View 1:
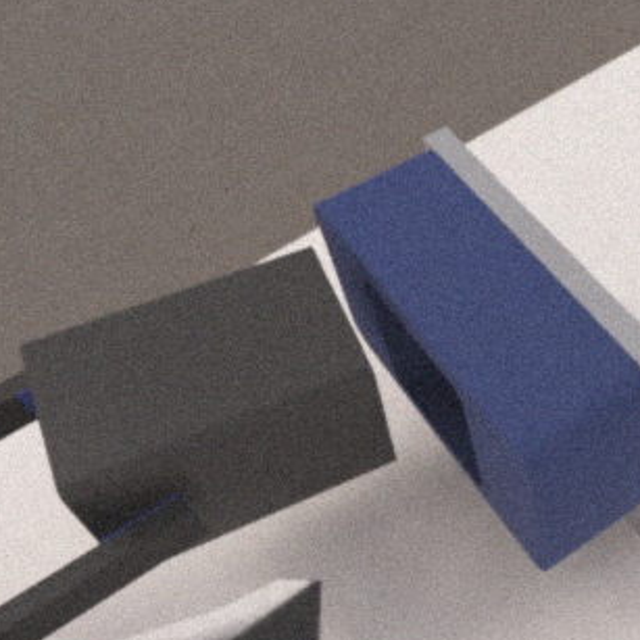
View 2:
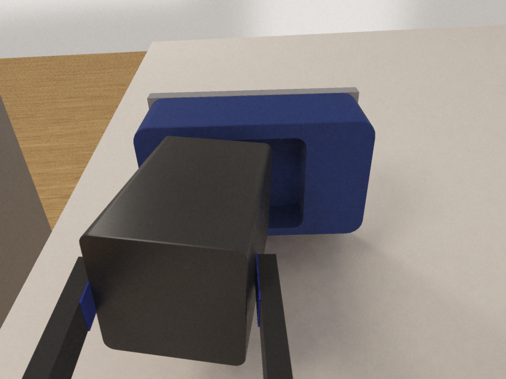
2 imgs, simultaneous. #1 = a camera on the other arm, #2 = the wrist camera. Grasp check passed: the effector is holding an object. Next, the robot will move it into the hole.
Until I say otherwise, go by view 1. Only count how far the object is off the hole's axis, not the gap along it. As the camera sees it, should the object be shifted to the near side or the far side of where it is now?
the near side
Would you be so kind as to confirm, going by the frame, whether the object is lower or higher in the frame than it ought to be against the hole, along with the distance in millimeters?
Higher, 19 mm
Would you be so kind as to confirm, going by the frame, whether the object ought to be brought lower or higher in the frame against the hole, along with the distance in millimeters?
Lower, 19 mm
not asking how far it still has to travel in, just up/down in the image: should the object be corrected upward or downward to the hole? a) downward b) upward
a
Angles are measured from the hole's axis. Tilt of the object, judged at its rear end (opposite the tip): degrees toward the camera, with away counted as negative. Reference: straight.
-3°
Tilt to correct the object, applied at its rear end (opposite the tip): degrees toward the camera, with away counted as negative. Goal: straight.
3°
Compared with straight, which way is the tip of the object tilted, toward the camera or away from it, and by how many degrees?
Toward the camera, 3°
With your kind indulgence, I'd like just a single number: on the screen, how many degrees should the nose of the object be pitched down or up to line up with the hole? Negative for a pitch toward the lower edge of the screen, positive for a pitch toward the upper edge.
+8°
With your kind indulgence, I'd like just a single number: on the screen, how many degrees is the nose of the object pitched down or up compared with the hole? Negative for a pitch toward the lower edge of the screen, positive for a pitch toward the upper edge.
-8°
